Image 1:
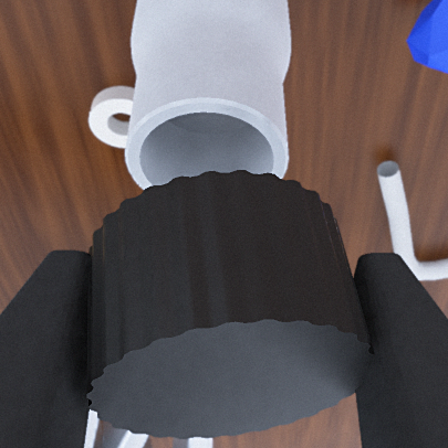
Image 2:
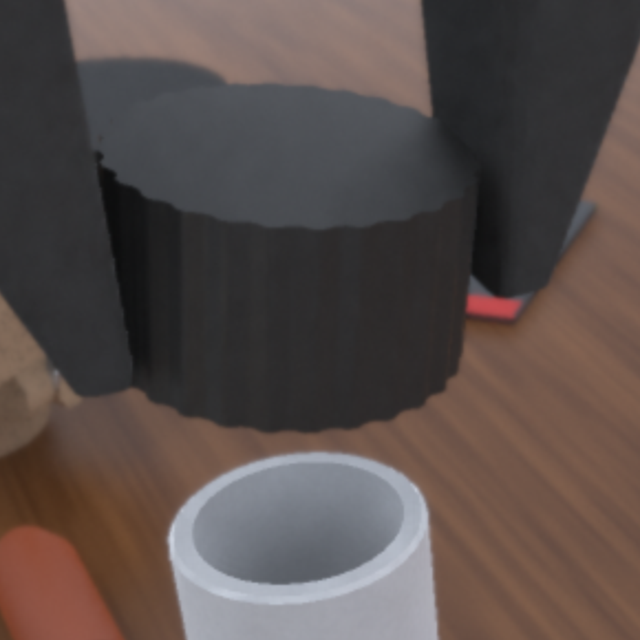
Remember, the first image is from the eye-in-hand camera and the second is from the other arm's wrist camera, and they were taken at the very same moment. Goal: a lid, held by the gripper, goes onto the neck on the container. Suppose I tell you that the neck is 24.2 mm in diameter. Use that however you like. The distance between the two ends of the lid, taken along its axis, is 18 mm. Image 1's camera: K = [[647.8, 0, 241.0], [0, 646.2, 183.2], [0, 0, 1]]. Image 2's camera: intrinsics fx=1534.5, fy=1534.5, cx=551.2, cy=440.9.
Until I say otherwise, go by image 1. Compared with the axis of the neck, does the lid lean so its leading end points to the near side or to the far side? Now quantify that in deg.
Near side, 3 degrees
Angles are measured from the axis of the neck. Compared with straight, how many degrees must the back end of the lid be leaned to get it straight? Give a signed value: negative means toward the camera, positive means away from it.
-3°
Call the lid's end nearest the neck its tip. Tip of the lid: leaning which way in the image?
Left
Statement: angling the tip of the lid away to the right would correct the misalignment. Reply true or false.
true
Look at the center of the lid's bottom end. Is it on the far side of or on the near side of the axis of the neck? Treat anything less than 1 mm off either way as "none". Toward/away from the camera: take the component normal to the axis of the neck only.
Near side
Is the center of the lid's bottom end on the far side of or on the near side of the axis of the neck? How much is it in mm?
Near side, 2.2 mm
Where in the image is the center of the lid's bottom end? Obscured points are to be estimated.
(215, 250)
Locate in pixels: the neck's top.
(207, 162)
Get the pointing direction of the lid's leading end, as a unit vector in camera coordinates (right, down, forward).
[-0.13, -0.77, 0.62]
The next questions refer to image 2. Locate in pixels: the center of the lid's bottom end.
(286, 340)
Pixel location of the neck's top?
(298, 519)
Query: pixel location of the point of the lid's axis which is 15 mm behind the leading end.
(291, 184)
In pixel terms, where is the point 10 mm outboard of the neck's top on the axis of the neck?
(286, 429)
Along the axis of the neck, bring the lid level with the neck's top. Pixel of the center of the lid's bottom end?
(308, 503)
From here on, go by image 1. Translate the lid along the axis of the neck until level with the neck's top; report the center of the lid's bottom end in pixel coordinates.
(218, 152)
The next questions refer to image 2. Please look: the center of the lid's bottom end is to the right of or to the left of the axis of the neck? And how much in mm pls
Right, 1.1 mm
